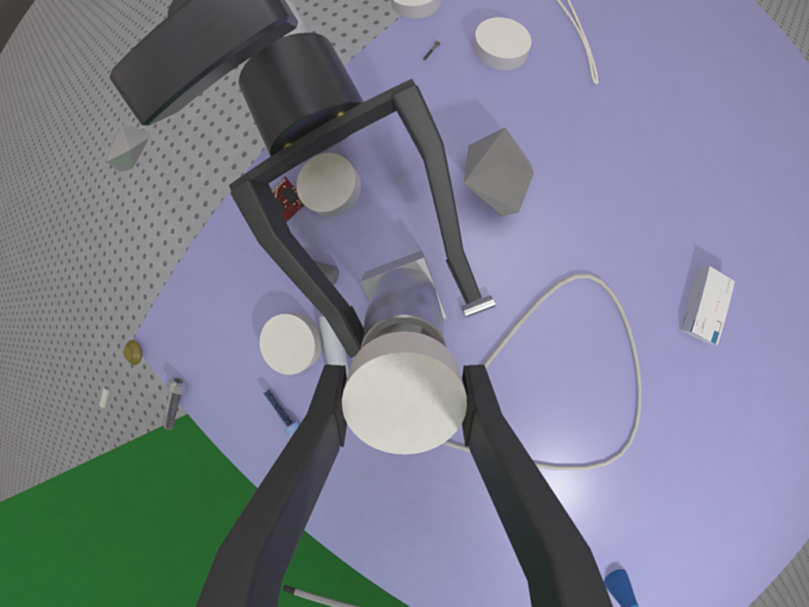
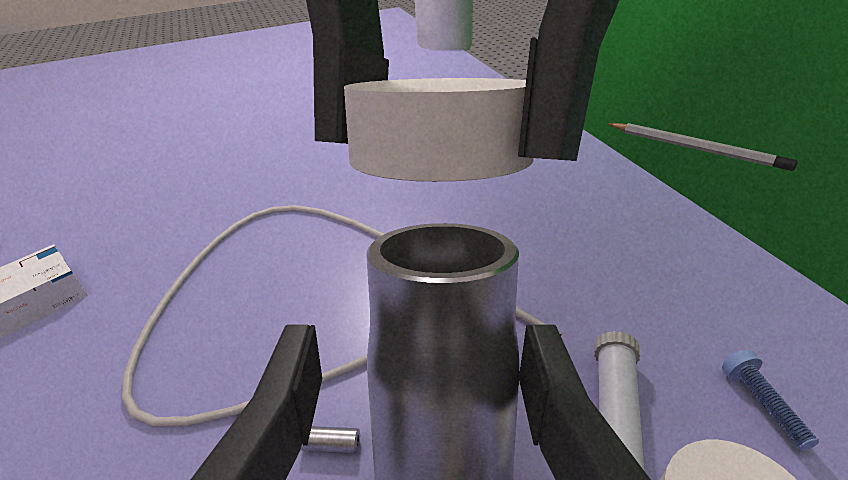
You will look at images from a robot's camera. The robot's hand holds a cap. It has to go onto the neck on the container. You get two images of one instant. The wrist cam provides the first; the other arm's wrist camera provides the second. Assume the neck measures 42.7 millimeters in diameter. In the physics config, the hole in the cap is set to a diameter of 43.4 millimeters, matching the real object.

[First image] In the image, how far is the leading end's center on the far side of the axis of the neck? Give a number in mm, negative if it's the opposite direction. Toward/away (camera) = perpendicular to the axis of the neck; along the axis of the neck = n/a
0

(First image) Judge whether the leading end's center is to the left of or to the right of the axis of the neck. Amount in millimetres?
0 mm

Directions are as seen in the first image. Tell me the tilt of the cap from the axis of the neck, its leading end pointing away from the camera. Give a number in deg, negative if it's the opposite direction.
0.1

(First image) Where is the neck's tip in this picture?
(403, 356)

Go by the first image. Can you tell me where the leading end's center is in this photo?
(404, 382)

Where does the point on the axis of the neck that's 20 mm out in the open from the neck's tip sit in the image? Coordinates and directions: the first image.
(403, 377)

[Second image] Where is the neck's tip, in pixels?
(442, 247)

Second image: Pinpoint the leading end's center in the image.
(440, 159)

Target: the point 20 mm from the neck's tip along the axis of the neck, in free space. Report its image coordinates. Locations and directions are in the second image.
(441, 177)

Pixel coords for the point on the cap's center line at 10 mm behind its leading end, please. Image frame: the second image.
(440, 120)

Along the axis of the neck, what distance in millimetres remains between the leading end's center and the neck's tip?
25 mm

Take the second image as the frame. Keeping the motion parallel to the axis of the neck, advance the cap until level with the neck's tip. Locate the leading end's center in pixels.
(441, 246)

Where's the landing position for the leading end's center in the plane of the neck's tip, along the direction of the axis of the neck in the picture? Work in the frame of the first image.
(404, 356)
